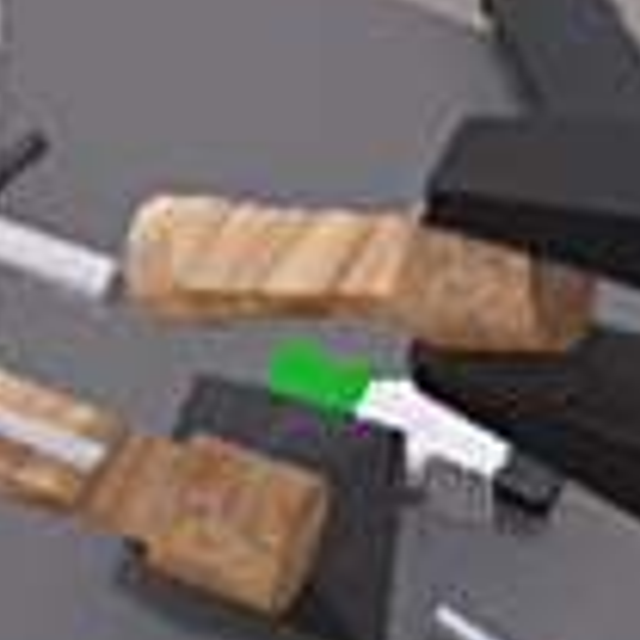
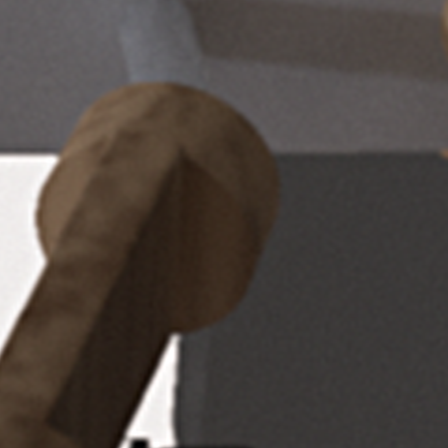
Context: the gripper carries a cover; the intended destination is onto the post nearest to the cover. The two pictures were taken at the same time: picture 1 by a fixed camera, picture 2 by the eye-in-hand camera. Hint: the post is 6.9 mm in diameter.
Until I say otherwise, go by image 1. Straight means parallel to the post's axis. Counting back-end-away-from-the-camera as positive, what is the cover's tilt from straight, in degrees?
-17 degrees
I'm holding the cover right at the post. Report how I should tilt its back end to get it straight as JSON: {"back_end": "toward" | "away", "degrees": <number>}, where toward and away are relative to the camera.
{"back_end": "away", "degrees": 17}
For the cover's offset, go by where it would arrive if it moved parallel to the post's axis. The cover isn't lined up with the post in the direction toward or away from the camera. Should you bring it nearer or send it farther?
Nearer
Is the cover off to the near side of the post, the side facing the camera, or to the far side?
far
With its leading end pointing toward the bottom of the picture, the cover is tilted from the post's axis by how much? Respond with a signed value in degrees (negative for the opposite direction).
15
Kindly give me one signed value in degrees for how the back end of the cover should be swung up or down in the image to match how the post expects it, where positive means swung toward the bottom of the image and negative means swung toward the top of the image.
+15°
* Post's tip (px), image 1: (119, 290)
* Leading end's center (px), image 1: (158, 259)
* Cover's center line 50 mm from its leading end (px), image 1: (494, 272)
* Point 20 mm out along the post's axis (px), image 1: (257, 339)
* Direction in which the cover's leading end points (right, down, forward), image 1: [-0.79, 0.00, 0.61]
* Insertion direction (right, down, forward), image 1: [-0.87, -0.31, 0.38]
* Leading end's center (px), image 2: (174, 174)
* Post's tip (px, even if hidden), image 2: (203, 203)
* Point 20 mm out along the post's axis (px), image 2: (245, 361)
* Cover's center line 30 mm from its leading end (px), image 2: (55, 416)
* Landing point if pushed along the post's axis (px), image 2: (168, 152)
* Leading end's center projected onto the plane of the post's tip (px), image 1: (136, 251)
